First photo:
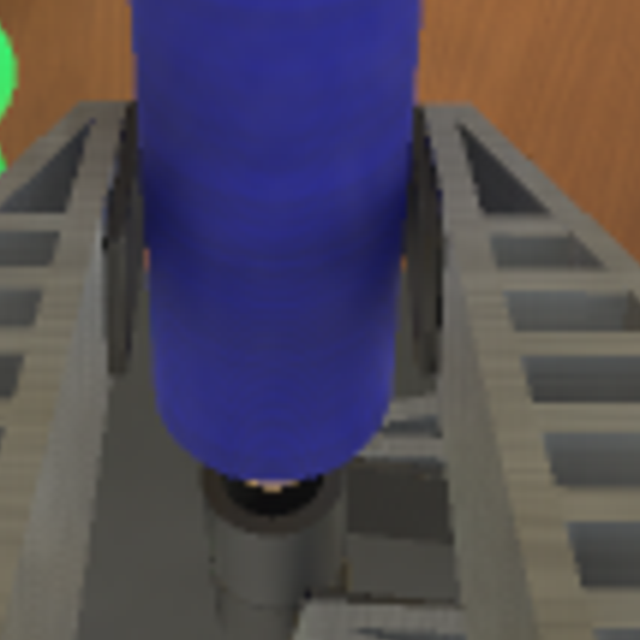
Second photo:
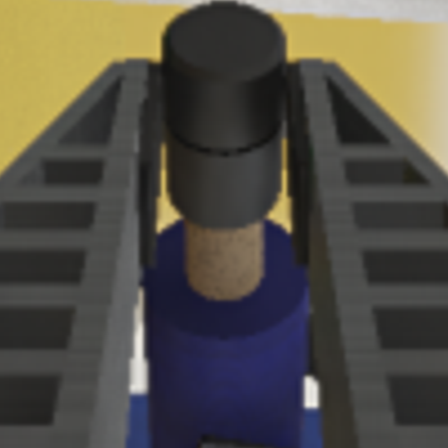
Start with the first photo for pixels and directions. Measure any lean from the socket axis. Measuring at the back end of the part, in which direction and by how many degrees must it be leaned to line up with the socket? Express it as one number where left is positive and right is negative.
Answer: +2.8°
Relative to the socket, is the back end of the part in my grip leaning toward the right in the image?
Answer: Yes
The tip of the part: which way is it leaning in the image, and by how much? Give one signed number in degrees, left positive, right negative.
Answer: 2.8°
